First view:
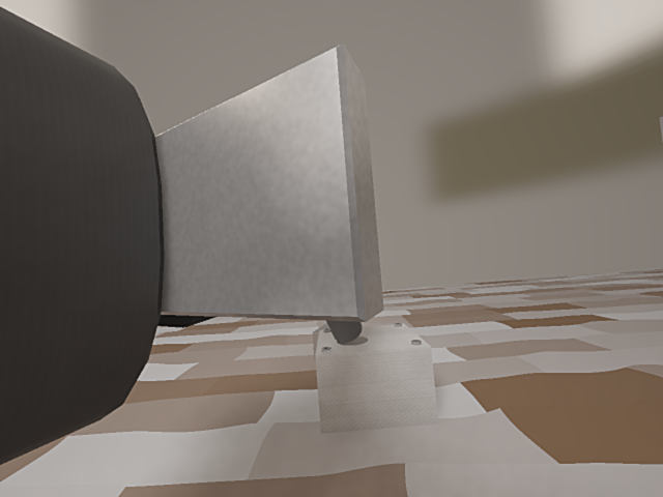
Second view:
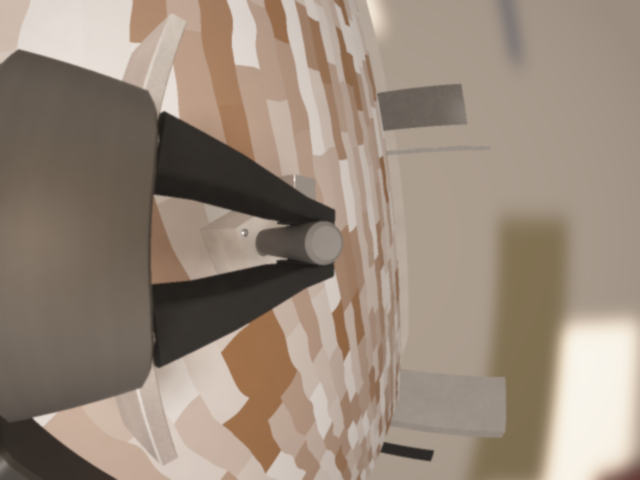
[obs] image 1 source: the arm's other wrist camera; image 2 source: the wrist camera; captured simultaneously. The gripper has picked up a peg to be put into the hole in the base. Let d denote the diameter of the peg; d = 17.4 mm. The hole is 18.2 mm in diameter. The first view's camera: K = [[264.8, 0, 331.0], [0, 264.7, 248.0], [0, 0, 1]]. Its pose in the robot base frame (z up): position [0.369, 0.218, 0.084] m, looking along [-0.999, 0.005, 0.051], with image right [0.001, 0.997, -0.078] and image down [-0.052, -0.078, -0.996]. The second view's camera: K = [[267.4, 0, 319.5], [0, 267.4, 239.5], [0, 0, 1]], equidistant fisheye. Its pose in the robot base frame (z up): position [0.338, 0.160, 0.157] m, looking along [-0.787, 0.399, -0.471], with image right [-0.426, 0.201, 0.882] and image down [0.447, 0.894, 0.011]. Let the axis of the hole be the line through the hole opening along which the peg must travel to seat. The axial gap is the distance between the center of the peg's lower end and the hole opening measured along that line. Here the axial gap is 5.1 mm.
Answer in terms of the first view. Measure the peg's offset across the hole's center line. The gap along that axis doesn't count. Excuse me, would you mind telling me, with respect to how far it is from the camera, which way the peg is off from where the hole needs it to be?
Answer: Too near the camera

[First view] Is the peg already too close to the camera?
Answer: Yes

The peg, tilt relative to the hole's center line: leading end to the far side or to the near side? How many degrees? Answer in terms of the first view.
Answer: Far side, 31°

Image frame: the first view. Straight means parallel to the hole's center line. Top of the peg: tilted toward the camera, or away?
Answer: Toward

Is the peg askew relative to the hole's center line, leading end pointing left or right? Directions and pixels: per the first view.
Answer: Right

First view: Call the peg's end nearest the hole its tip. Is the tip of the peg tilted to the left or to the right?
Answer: The tip is tilted to the right.
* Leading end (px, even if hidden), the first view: [348, 332]
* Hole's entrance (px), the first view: [352, 340]
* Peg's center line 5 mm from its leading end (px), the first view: [345, 326]
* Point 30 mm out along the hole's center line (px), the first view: [348, 288]
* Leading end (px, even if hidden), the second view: [267, 241]
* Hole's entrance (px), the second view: [263, 243]
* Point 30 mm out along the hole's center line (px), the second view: [300, 244]
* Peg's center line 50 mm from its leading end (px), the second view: [296, 242]
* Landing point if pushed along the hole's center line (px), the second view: [261, 241]
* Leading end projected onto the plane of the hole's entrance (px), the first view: [349, 341]

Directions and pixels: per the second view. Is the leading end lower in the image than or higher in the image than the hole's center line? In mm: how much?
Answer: Higher, 0.9 mm

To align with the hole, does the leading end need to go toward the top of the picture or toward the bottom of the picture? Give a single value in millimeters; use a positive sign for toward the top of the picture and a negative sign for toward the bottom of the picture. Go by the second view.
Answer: -0.9
